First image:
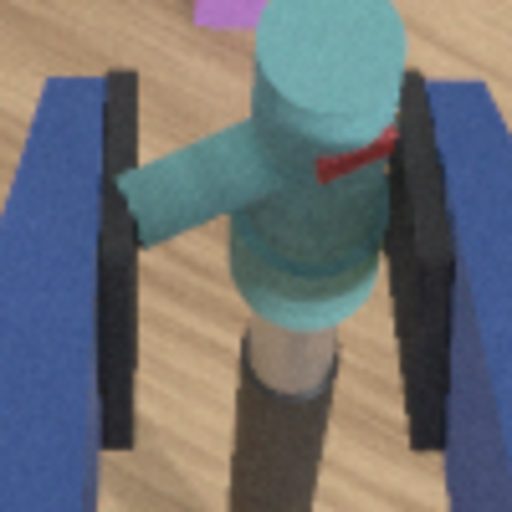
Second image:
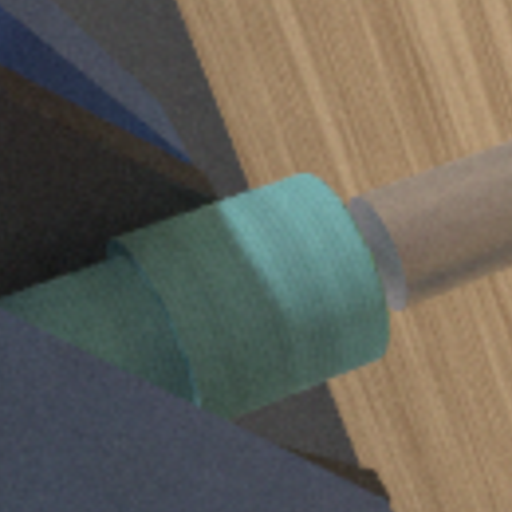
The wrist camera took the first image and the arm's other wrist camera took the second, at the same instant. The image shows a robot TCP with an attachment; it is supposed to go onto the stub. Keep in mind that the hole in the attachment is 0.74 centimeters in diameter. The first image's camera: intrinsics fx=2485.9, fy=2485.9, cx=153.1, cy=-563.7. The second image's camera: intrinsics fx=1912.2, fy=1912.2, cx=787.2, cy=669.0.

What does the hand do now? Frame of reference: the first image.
It's lined up and straight, so guide it straight on.
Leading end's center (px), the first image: x=303, y=255
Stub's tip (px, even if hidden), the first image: x=301, y=264
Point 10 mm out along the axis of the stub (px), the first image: x=308, y=216
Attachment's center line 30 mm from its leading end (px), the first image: x=324, y=92
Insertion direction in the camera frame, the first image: [0.00, 0.60, 0.80]
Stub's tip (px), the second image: x=376, y=254
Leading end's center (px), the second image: x=344, y=266
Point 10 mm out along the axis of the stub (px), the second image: x=215, y=314
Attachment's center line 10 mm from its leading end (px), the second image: x=180, y=327
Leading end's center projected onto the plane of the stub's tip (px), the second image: x=376, y=254
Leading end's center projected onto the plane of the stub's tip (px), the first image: x=301, y=264
